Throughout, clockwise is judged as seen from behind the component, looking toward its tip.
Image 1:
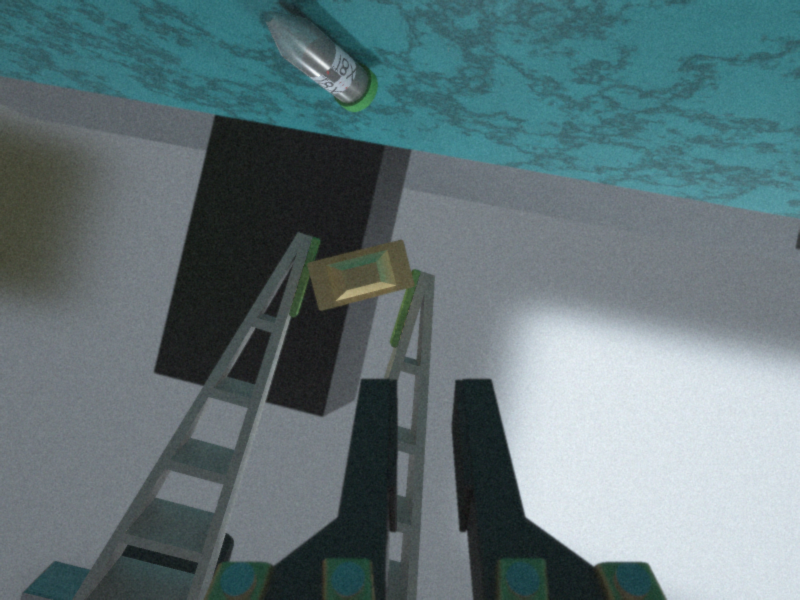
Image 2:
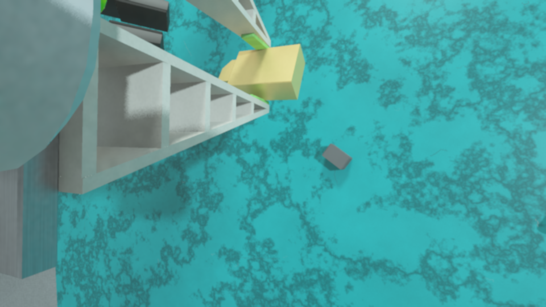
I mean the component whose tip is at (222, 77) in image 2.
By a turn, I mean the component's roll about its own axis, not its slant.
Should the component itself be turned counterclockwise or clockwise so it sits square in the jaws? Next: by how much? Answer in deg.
32° counterclockwise
